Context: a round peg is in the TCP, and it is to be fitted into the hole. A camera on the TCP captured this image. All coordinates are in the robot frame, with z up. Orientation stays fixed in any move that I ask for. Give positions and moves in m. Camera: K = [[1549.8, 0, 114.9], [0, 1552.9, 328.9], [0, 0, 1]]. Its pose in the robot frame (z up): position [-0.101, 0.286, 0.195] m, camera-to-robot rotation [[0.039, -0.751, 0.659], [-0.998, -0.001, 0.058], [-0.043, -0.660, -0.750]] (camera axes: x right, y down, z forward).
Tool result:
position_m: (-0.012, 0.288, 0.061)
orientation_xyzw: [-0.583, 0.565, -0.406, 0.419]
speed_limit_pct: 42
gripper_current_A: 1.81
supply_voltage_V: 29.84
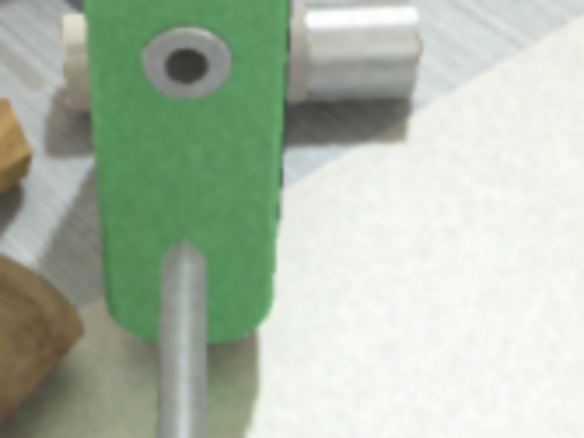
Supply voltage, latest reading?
29.84 V
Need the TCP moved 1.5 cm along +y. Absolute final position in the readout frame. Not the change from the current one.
(-0.012, 0.303, 0.061)
